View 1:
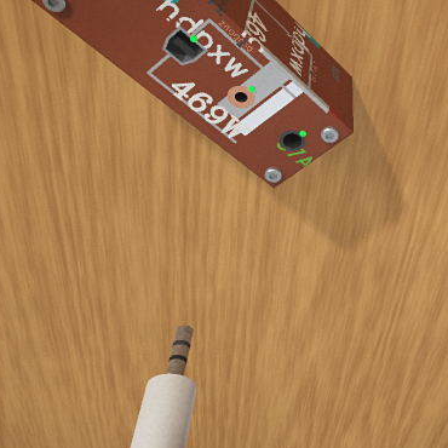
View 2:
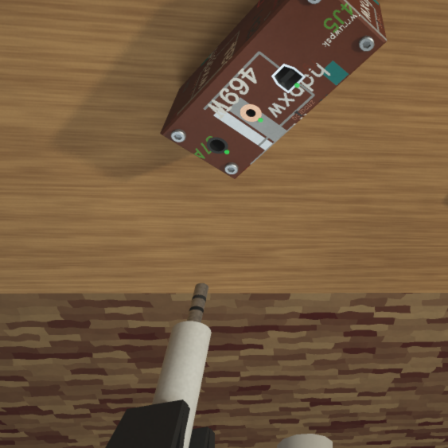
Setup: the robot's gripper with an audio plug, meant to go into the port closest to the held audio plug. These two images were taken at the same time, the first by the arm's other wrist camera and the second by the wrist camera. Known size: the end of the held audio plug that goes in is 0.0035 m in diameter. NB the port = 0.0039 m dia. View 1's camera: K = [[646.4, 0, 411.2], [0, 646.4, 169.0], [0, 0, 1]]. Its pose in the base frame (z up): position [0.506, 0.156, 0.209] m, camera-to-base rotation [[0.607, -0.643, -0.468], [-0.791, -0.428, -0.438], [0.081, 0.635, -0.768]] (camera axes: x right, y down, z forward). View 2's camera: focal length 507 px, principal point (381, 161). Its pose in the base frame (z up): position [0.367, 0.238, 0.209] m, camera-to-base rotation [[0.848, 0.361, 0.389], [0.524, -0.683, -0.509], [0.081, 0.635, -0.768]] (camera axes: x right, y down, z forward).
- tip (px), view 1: (185, 328)
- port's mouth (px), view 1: (241, 97)
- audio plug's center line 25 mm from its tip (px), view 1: (159, 441)
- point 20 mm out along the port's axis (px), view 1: (232, 135)
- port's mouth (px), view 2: (250, 113)
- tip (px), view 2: (202, 285)
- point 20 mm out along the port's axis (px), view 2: (244, 143)
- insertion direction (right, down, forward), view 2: [-0.08, -0.64, 0.77]
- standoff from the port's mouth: 85.1 mm
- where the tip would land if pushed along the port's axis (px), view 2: (242, 109)
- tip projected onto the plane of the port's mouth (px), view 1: (236, 104)

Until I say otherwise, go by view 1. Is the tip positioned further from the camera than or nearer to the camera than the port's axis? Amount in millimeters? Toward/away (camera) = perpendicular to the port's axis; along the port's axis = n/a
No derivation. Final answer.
further, 3.2 mm

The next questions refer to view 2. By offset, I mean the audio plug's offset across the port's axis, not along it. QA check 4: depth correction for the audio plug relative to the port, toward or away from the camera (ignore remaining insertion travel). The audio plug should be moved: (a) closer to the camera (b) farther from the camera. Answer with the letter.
b

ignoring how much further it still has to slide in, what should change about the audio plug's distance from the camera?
make it farther
